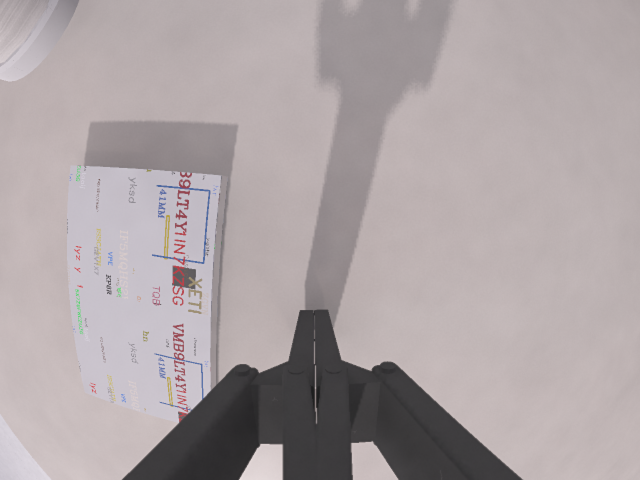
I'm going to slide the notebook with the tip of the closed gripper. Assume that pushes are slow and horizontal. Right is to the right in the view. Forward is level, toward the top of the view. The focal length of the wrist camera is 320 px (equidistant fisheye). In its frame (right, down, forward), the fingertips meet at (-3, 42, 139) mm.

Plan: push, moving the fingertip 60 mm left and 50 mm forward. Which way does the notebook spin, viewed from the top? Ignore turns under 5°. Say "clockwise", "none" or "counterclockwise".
counterclockwise

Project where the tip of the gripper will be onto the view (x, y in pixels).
(177, 222)
